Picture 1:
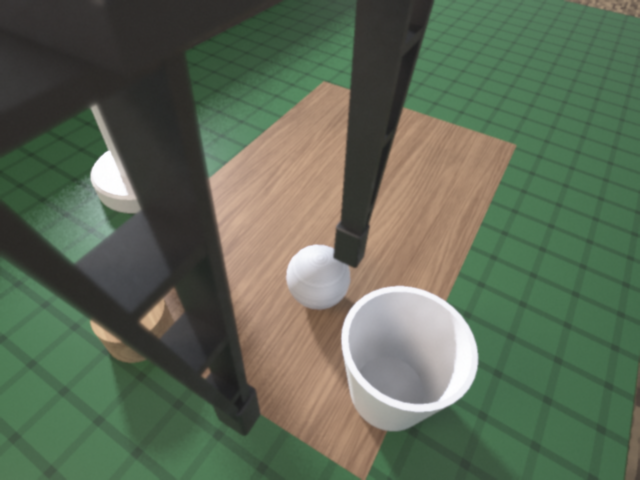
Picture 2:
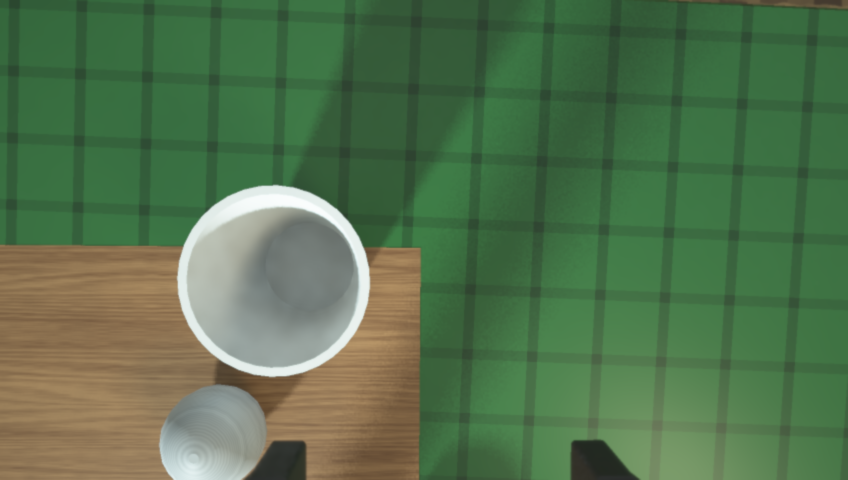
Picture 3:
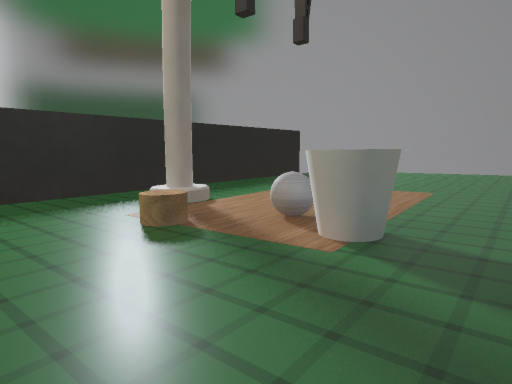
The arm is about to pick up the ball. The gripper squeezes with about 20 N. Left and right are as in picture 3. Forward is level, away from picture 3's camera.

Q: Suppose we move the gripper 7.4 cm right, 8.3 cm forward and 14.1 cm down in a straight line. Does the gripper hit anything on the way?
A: Yes.
